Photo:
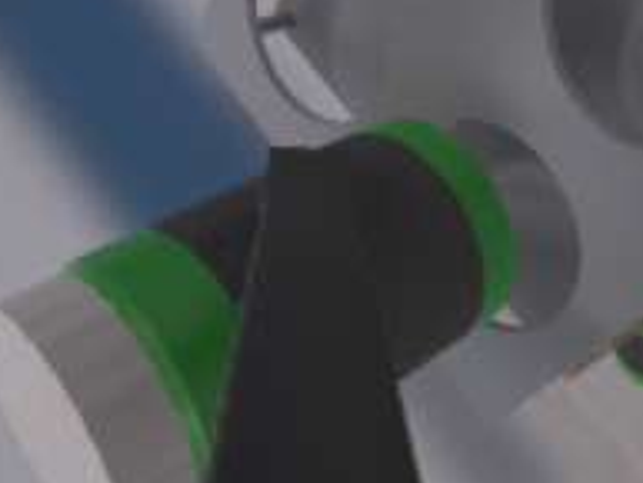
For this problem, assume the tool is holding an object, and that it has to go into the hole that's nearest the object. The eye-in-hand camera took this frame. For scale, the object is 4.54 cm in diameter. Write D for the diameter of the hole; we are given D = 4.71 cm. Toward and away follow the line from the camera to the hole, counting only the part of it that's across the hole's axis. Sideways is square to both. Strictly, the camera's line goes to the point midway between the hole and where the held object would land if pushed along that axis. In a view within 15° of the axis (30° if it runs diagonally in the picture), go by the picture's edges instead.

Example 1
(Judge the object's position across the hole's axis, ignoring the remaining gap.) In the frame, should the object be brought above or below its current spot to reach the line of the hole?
Below
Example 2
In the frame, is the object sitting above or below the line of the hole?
Above
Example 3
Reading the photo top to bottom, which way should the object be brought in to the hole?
Toward the bottom
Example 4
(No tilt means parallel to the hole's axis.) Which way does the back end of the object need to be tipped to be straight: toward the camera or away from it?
The back end needs to be tipped toward the camera.
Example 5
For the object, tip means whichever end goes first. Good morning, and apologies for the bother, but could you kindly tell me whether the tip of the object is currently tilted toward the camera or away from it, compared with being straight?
Toward
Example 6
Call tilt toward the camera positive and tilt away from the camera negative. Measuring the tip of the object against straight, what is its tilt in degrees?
+1.9°
